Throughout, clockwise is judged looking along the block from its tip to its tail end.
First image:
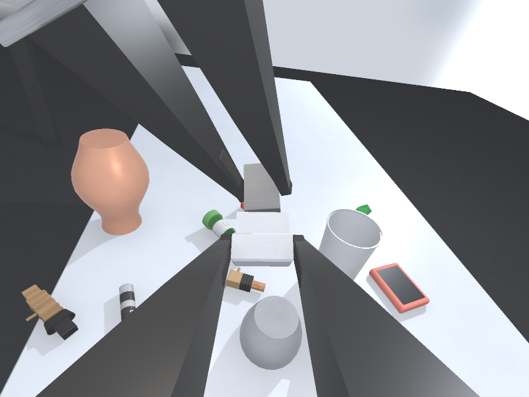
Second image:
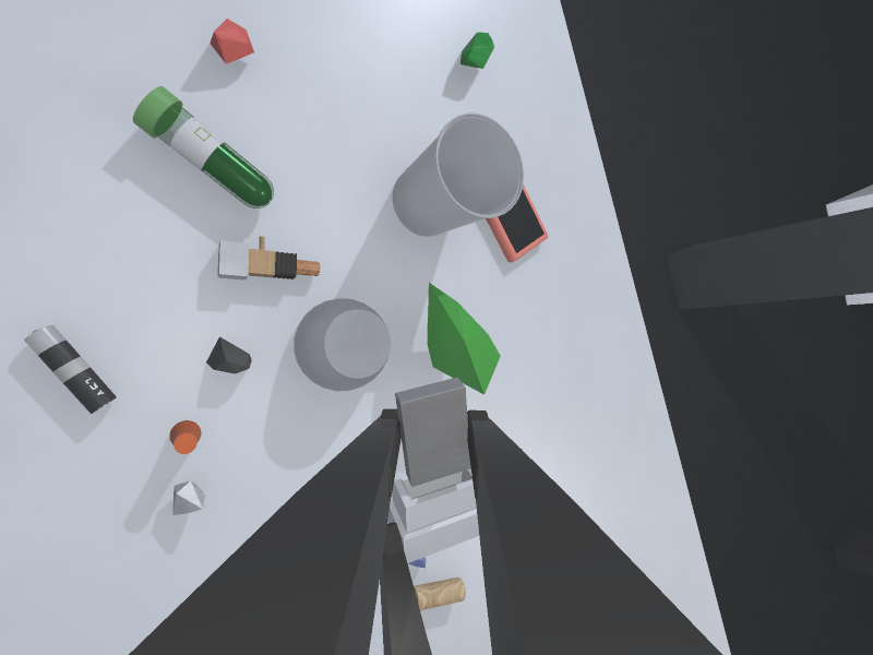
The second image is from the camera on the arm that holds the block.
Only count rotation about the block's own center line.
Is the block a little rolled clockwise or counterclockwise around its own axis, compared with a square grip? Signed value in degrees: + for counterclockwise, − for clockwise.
-20
